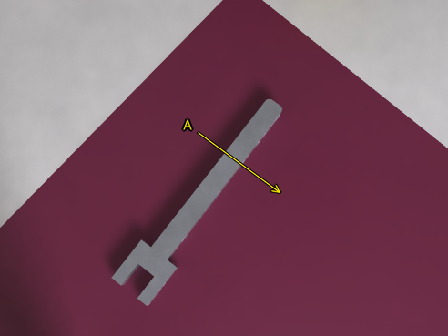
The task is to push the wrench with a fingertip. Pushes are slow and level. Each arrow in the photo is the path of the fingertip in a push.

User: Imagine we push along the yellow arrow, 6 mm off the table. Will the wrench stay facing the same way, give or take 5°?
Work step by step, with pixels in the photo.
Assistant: The push goes from (198, 132) to (279, 192).
In the photo, it goes mostly right.
The center of mass is at (198, 203).
The push's line passes above the center of mass.
Pushing right, above the center of mass, turns it clockwise.
Answer: No
